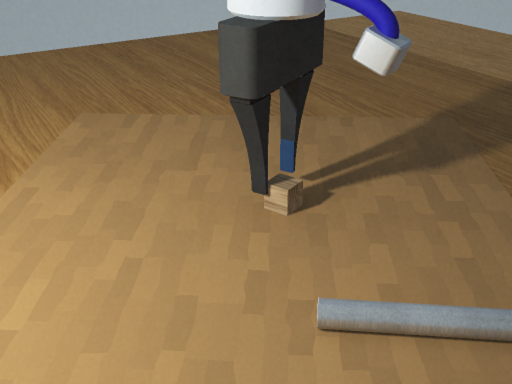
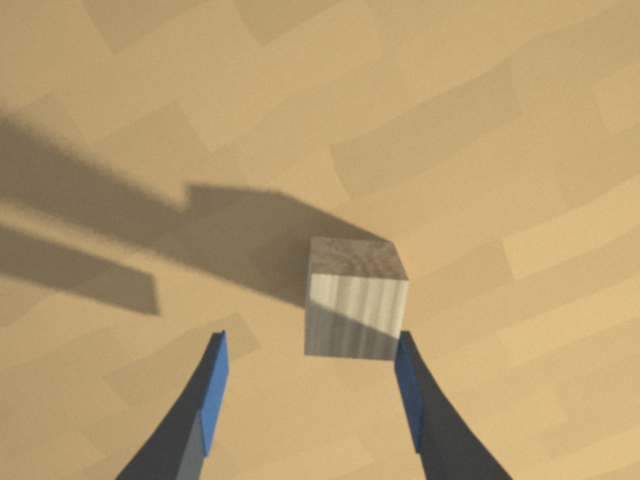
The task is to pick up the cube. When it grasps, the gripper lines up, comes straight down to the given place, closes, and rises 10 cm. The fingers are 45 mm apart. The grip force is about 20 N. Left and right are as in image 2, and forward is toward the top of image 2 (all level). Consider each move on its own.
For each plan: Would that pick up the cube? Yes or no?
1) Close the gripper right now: No
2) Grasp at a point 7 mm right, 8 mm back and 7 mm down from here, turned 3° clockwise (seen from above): No
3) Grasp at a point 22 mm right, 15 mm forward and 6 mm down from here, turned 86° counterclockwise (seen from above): Yes
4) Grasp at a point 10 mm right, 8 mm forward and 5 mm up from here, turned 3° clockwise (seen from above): Yes
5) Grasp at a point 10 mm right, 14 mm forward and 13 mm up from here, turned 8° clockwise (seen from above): No
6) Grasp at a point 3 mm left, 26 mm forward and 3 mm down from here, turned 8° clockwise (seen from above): No
